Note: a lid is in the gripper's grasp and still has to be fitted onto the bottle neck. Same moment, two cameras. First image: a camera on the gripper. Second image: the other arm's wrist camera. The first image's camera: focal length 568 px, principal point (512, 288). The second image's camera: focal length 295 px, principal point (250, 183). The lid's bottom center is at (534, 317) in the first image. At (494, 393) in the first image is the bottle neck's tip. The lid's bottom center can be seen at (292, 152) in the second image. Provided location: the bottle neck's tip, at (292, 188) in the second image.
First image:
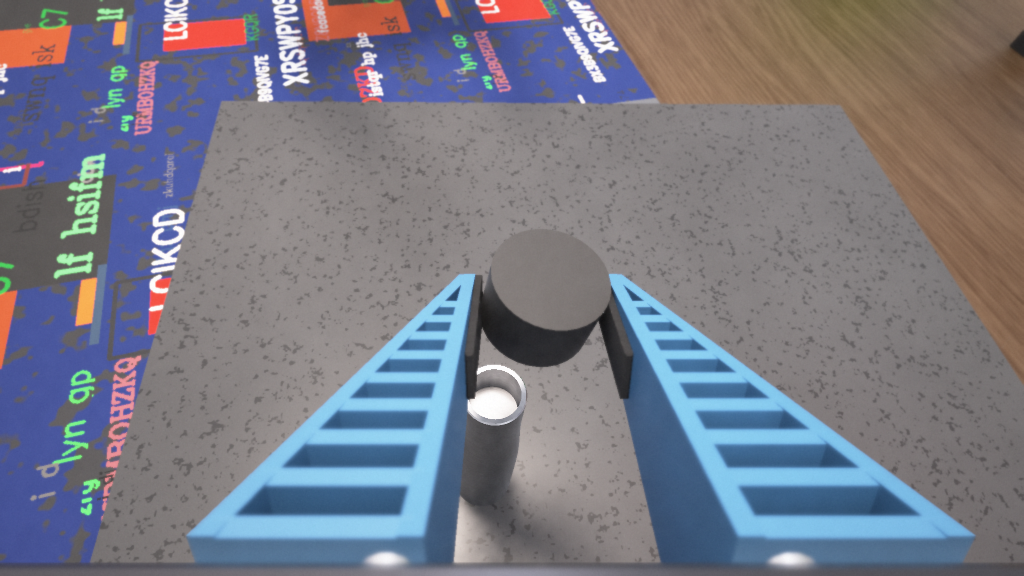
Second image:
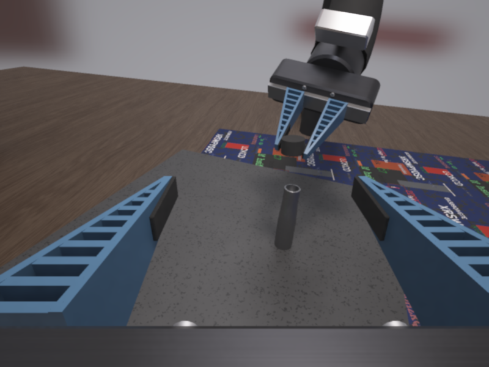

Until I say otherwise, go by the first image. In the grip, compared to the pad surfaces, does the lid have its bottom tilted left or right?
Left

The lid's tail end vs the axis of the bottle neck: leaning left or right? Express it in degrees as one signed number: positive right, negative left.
6
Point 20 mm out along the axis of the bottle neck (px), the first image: (499, 361)
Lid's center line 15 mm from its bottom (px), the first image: (550, 279)
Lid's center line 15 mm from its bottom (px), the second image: (293, 139)
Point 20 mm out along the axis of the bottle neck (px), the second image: (295, 172)
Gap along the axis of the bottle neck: 42.4 mm
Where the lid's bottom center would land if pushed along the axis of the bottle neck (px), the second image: (287, 186)
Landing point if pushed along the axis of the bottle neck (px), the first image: (517, 393)
